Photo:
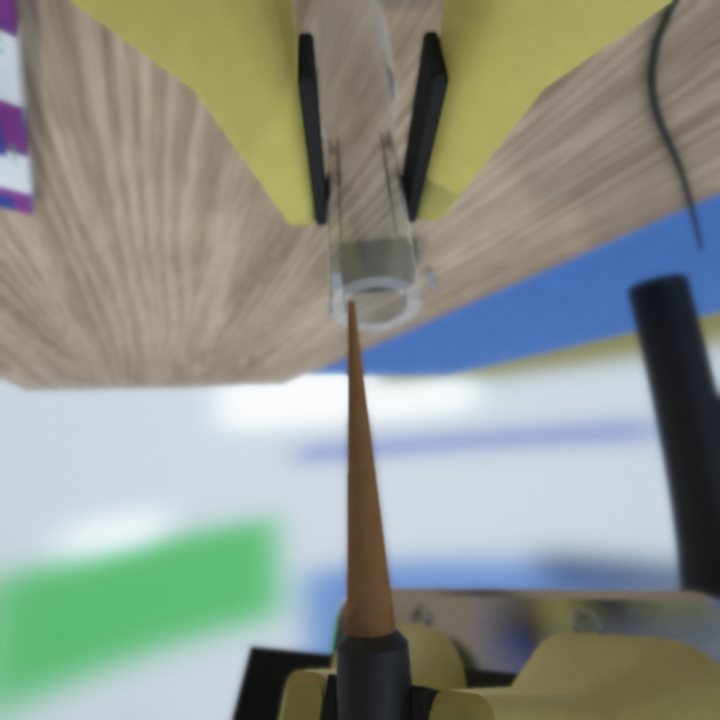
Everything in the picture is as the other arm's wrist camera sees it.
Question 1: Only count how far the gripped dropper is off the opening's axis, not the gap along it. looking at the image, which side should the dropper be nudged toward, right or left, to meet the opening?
right

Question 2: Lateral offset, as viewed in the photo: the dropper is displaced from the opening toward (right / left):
Left

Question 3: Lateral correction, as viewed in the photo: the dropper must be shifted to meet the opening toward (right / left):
Right

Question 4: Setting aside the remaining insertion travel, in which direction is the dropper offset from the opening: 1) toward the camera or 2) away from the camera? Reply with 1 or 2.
1

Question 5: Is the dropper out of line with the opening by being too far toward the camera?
Yes
